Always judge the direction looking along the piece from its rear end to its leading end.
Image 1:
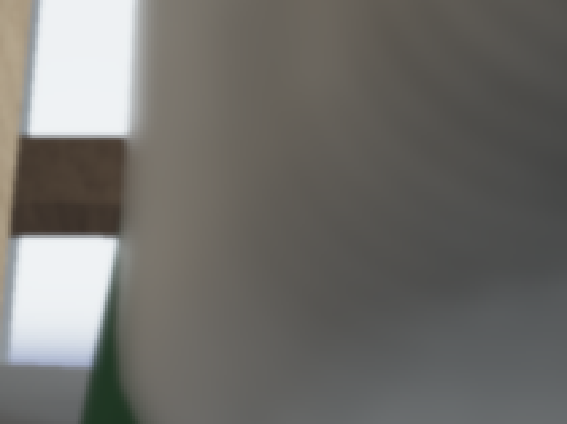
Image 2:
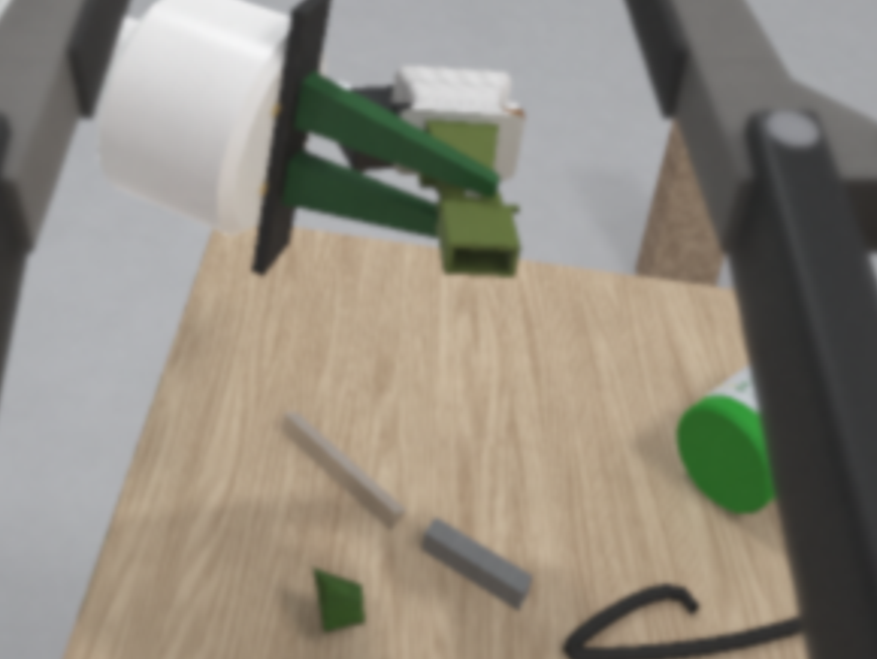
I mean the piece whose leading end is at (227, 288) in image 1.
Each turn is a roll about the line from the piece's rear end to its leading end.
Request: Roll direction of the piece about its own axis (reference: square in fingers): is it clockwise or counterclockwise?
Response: clockwise
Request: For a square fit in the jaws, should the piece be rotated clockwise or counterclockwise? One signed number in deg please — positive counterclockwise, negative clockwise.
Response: 3.8
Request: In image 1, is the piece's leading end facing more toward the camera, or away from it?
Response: away
